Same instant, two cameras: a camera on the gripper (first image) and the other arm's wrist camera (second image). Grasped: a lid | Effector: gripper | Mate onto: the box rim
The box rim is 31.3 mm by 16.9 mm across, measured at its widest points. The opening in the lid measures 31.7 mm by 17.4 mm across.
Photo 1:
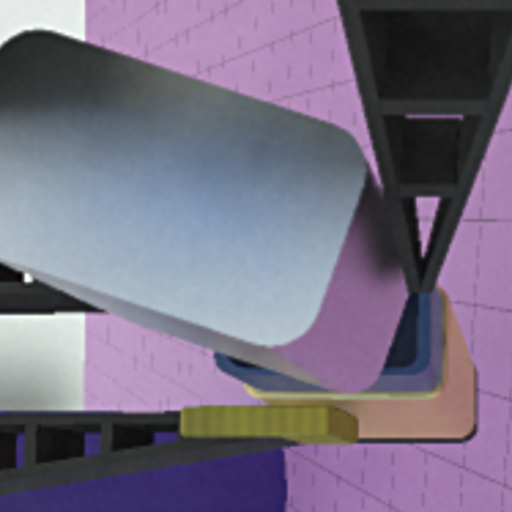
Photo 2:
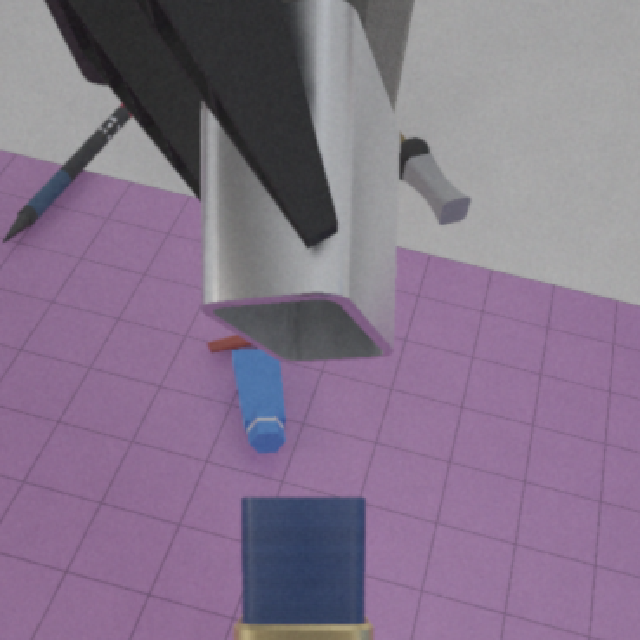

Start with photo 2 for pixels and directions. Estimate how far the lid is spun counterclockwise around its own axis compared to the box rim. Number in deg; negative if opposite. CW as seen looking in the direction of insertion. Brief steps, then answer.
Across its leading end, its midline runs from (242, 339) to (374, 330)
Matched to the box rim, that would run from (237, 333) to (376, 336)
So it's rolled about 19° clockwise
=> -19
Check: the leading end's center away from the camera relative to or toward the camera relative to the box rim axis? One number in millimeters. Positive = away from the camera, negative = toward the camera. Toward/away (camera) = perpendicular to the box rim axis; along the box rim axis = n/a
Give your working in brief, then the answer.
Photo 2: leading end at (306, 335), box rim at (303, 501)
Photo 1: leading end at (262, 277), box rim at (323, 316)
Let g be the gap along the axis, d the offset away from photo 2's camera, and s the offset to the right in photo 2
s ≈ 0.5 mm
In photo 2 it looks 24.5 mm out along the axis: 1.0 g - 0.04 d = 24.5
In photo 1 it looks -1.9 mm across the axis (right is positive): 0.71 d - 0.7 s = -1.9
Solving: g = 24.4 mm, d = -2.2 mm
=> -2.2
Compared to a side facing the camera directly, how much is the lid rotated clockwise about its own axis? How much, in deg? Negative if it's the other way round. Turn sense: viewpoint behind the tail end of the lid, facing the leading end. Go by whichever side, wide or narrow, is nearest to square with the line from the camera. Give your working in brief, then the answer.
Across its leading end, its midline runs from (242, 339) to (374, 330)
Square to the camera, that would run from (237, 333) to (376, 336)
So it's rolled about 19° clockwise
=> +19
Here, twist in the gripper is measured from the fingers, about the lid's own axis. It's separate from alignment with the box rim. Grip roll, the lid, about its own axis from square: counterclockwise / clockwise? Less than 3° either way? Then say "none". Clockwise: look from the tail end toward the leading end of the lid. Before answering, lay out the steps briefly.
Across its leading end, its midline runs from (242, 339) to (374, 330)
Square in the fingers, that would run from (237, 333) to (376, 336)
So it's rolled about 19° clockwise
=> Clockwise
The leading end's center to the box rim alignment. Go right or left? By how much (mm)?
0.5 mm left
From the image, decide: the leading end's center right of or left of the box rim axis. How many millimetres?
0.5 mm right
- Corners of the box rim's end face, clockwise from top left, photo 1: (216, 259), (431, 260), (430, 374), (213, 374)
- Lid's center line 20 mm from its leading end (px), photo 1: (206, 230)
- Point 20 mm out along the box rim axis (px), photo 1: (289, 282)
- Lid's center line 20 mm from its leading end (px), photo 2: (309, 193)
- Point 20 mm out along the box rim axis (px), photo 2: (303, 369)
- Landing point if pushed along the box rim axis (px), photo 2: (306, 501)
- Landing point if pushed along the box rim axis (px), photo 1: (308, 320)
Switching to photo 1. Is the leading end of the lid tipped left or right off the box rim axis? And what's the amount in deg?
1° right
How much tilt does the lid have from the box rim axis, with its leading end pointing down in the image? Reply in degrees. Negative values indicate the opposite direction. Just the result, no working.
-1
